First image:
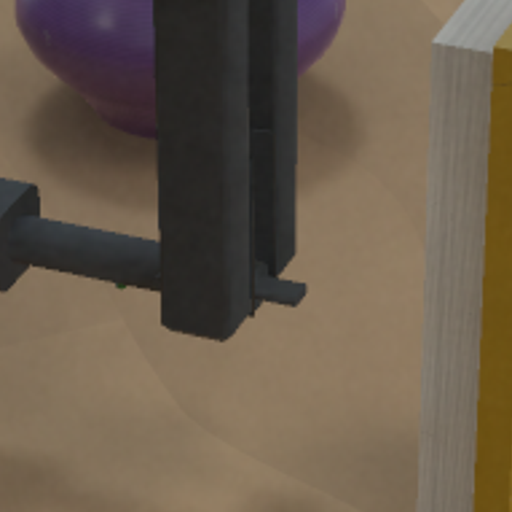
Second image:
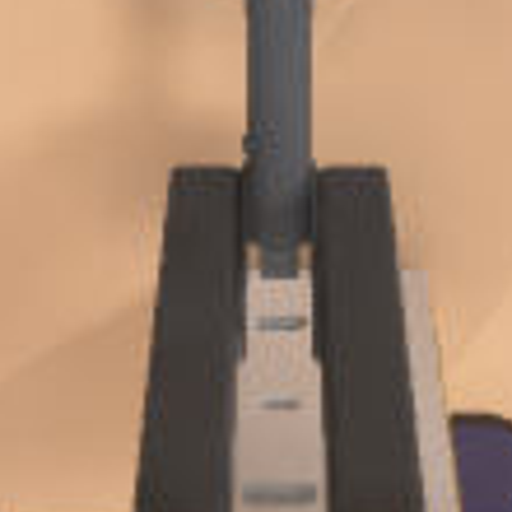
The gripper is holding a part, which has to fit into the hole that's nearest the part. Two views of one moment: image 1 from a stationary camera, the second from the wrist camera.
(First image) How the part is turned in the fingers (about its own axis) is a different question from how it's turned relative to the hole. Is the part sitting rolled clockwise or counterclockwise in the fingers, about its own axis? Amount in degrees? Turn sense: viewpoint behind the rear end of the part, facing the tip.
Hard to tell from this view: probably between 14.0 deg clockwise and 18.0 deg counterclockwise. I'd look again from closer, or from another side.
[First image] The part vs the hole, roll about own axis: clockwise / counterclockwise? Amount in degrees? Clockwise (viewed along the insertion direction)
Hard to tell from this view: somewhere between 19.0 deg clockwise and 13.0 deg counterclockwise. A closer look or another angle would help.
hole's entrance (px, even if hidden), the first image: (450, 326)
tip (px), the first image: (301, 295)
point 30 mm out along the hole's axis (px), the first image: (231, 281)
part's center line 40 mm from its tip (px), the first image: (21, 238)
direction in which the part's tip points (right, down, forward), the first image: [0.92, 0.22, -0.32]
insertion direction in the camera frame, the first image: [0.92, 0.22, -0.32]
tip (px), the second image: (279, 276)
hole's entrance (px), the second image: (279, 402)
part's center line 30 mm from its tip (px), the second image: (279, 51)
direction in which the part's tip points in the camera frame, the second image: [0.00, 0.90, 0.43]
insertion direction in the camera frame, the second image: [0.00, 0.90, 0.43]
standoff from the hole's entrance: 20.3 mm
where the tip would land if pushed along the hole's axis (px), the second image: (279, 402)
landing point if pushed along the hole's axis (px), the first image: (450, 326)
